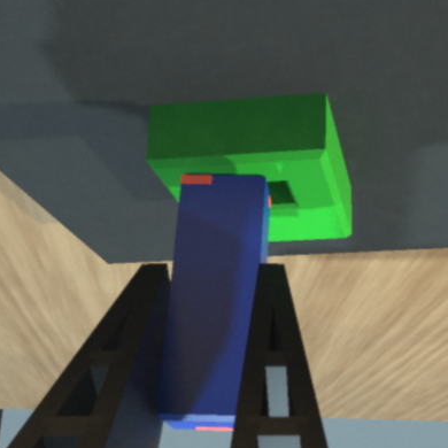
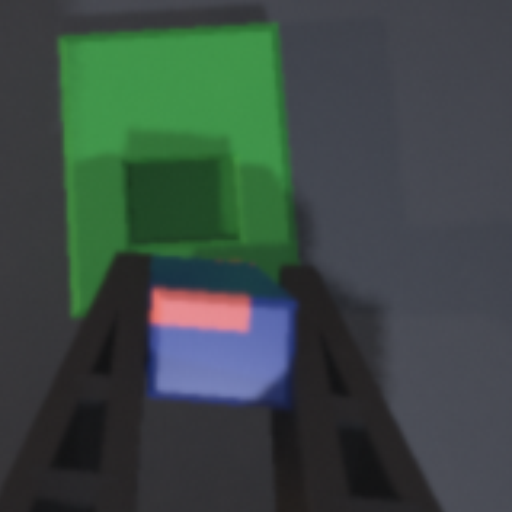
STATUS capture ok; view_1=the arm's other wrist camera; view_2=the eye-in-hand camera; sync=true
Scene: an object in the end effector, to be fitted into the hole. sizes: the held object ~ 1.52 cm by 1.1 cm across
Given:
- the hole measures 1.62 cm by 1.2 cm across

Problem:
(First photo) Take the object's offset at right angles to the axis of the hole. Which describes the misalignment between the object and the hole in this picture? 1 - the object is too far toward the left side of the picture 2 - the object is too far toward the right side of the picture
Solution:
1

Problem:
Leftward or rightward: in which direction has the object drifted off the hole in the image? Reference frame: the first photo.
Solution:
Leftward

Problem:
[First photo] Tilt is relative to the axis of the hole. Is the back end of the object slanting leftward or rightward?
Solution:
It slants leftward.

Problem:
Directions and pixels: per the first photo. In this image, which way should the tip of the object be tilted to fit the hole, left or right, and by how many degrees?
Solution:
Left, 2 degrees

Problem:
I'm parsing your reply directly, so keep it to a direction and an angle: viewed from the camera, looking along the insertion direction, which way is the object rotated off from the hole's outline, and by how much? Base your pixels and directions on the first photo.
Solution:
clockwise 7°

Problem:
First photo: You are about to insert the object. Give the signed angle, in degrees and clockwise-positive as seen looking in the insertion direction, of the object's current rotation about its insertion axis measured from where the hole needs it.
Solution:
+7°

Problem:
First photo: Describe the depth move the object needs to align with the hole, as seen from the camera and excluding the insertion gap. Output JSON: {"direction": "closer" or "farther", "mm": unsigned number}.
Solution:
{"direction": "farther", "mm": 12.7}
